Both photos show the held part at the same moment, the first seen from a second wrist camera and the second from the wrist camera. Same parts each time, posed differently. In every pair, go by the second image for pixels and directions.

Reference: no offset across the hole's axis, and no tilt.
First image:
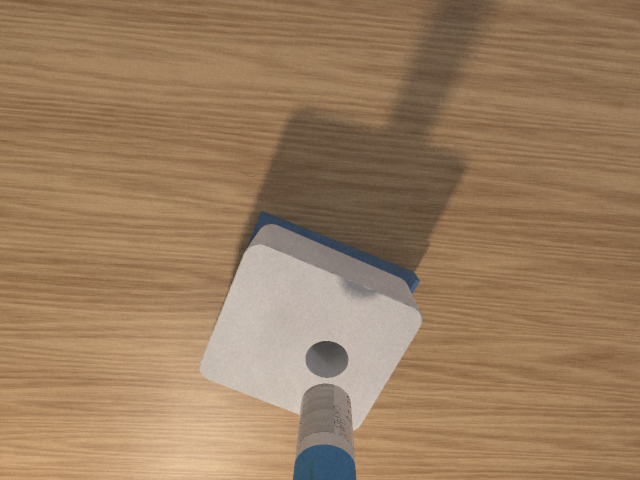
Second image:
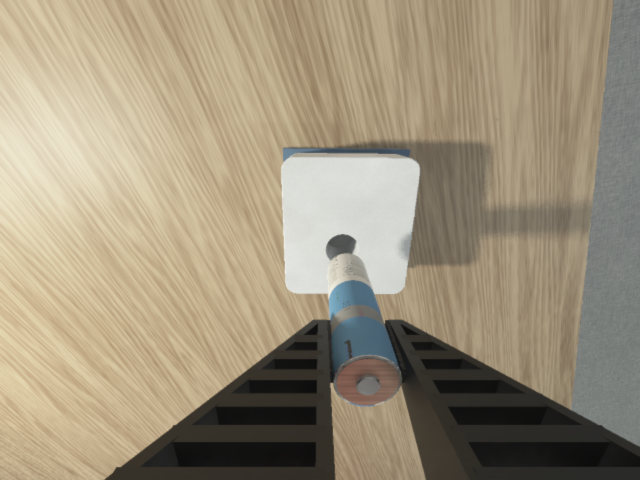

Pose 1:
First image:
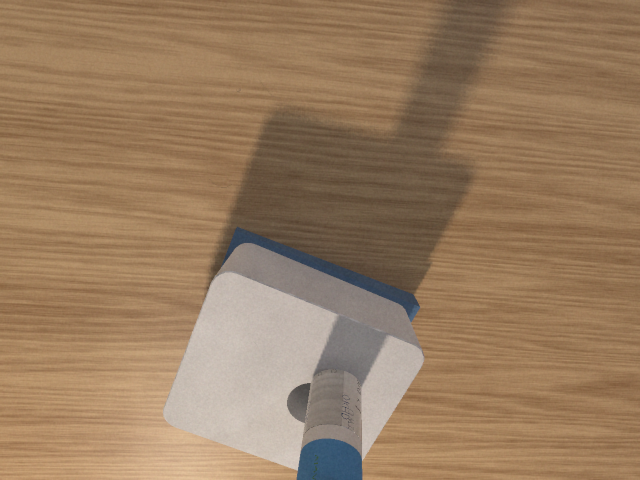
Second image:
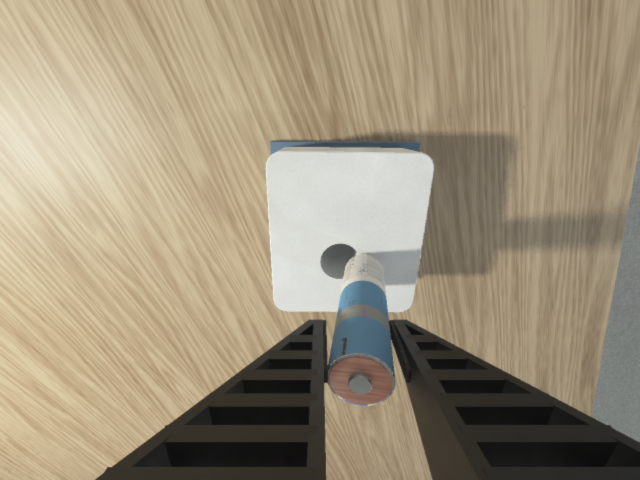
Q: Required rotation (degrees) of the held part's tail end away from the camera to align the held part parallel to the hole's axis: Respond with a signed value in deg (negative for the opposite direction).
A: 3
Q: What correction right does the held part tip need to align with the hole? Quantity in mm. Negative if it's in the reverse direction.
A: -10
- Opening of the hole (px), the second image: (339, 261)
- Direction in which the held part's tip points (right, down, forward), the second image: [0.16, -0.35, 0.92]

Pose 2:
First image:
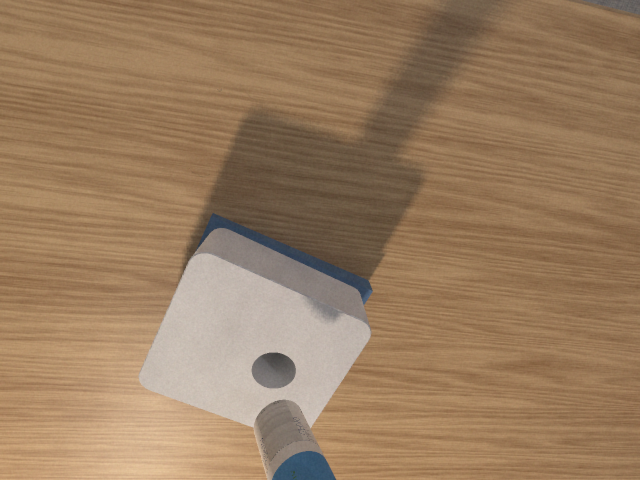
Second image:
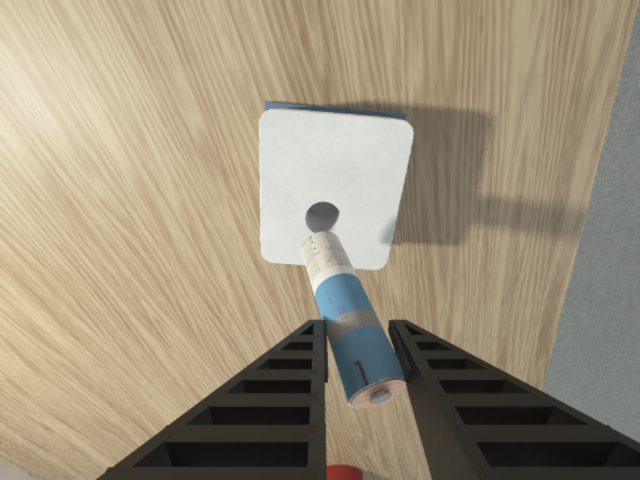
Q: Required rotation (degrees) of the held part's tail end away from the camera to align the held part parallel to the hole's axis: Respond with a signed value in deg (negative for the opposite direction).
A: -15
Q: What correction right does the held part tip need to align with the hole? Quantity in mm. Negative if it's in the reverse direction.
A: 1
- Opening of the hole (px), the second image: (323, 218)
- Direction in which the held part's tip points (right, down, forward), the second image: [-0.25, -0.62, 0.74]

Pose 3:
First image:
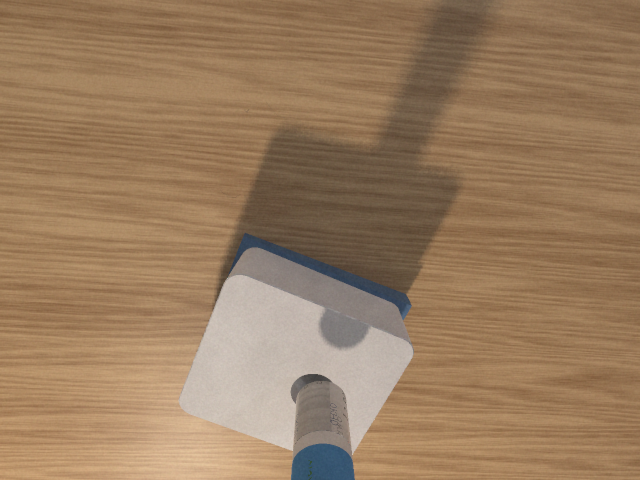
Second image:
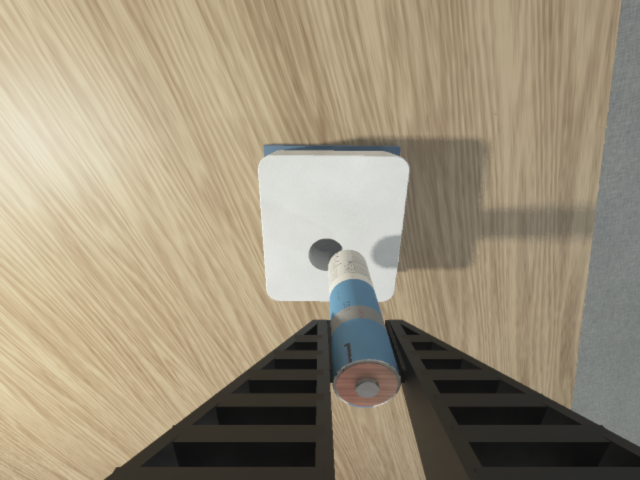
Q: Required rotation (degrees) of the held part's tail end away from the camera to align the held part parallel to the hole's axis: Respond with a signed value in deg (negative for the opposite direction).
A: -2
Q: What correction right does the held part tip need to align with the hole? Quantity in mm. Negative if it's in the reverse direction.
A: -10
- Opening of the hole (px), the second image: (326, 255)
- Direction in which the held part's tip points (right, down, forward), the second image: [0.01, -0.40, 0.91]

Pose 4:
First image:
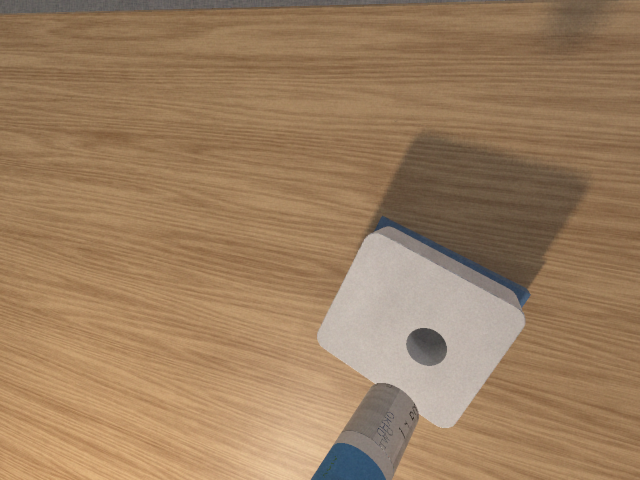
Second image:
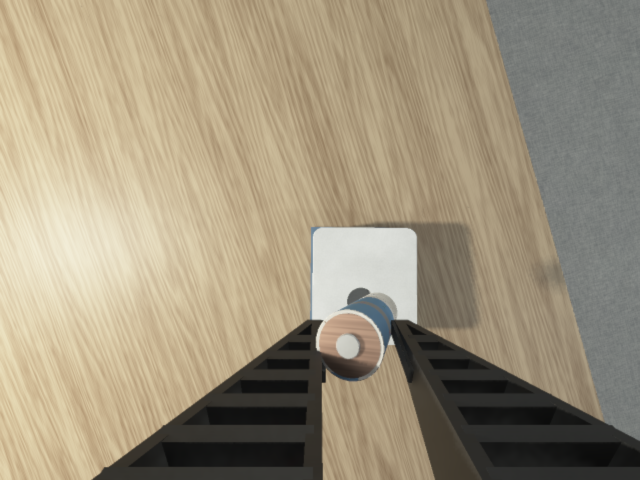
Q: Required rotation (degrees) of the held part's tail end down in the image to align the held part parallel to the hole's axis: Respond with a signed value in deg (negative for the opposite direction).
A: 4
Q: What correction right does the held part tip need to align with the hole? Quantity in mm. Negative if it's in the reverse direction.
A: 0
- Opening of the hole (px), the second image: (360, 301)
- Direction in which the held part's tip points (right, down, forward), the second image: [0.31, 0.10, 0.94]
